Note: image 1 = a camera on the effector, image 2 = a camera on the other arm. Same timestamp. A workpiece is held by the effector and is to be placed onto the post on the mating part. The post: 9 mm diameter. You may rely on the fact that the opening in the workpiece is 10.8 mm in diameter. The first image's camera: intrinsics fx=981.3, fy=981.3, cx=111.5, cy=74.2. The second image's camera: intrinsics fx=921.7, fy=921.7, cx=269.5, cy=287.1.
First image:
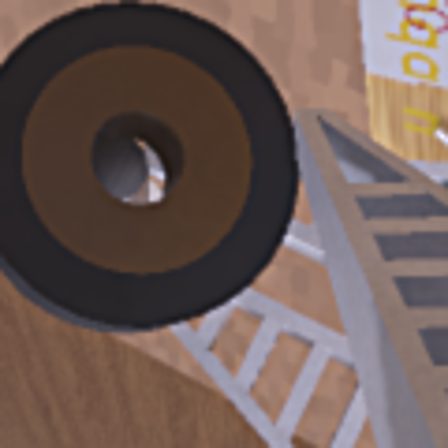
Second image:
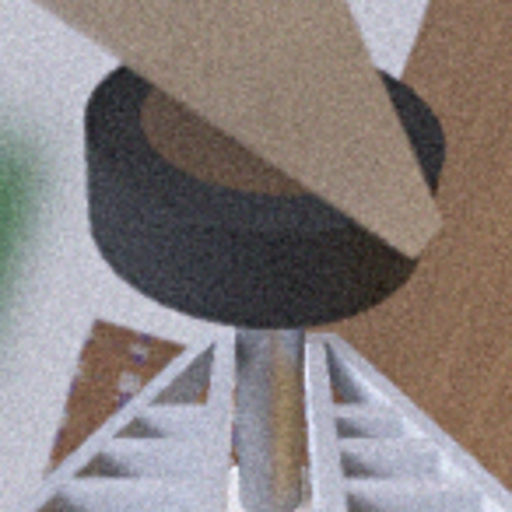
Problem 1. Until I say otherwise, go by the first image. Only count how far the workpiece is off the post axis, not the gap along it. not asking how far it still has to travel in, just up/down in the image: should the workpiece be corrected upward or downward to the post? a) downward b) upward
b

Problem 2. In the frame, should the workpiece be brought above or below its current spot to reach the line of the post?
Above

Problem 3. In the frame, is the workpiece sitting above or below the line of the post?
Below

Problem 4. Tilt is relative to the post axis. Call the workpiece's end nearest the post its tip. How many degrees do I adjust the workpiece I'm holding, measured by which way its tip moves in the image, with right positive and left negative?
10°

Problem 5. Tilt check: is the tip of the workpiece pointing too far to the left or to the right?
left

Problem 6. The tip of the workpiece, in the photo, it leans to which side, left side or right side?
left

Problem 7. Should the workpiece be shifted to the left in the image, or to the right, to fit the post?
It should be shifted to the left.
